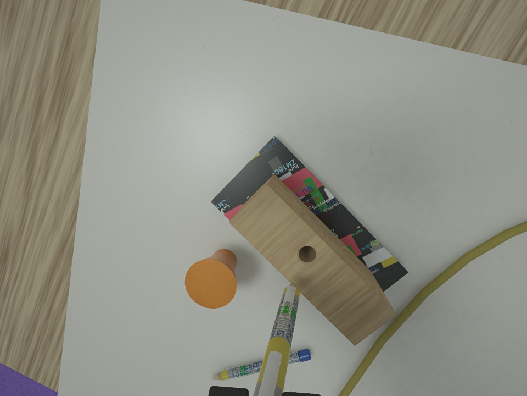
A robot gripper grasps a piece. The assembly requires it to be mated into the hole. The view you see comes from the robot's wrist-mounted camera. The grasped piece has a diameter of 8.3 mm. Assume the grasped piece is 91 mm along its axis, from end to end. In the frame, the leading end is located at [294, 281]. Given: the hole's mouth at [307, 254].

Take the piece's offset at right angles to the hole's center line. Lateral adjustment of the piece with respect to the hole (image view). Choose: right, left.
Right

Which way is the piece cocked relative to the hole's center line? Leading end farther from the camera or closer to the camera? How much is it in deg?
farther, 1°

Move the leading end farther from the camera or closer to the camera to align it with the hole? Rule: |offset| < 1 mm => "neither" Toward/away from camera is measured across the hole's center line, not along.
closer

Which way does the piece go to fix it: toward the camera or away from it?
Toward the camera, 13.7 mm.

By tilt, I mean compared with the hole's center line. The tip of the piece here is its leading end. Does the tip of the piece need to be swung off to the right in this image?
No.

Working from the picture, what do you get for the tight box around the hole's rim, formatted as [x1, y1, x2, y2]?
[298, 246, 316, 263]

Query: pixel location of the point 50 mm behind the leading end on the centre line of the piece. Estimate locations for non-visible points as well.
[279, 345]

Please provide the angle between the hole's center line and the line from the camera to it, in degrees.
22°

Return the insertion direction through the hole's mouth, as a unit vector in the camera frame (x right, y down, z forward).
[0.11, -0.19, 0.98]

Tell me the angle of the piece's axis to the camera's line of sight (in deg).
28°

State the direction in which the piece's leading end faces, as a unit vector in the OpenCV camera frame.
[0.21, -0.18, 0.96]

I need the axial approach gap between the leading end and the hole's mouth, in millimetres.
2.7 mm

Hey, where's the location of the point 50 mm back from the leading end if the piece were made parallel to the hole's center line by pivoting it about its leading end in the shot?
[294, 347]

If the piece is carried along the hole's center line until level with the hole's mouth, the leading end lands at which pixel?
[294, 278]

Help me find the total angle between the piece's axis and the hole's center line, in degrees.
6°
